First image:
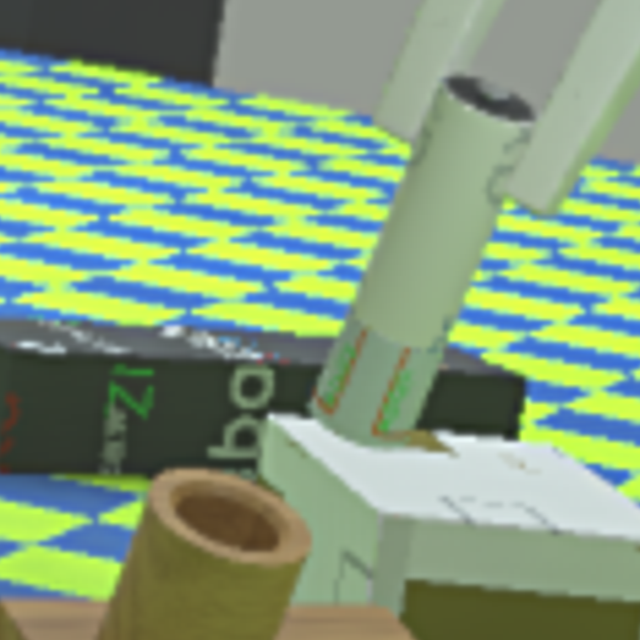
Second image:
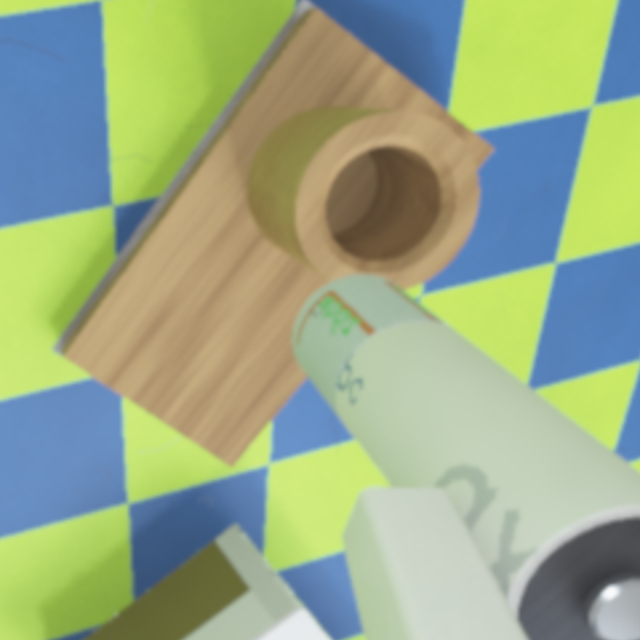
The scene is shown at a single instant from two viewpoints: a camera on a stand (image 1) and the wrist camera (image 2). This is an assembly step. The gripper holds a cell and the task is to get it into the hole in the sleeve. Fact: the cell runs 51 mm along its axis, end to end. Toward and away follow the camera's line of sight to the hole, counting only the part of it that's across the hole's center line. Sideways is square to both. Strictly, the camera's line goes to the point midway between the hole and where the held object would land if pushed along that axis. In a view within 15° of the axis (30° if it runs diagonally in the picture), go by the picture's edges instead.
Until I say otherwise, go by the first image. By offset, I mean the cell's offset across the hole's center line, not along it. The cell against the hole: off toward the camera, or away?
away
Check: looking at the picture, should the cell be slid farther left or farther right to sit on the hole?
Farther left
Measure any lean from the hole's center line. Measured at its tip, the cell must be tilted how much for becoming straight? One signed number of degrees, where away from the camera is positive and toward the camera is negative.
+5°
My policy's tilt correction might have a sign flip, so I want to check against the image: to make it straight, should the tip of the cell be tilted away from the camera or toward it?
The tip should be tilted away from the camera.
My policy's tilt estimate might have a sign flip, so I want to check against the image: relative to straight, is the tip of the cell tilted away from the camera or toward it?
The tip is tilted toward the camera.
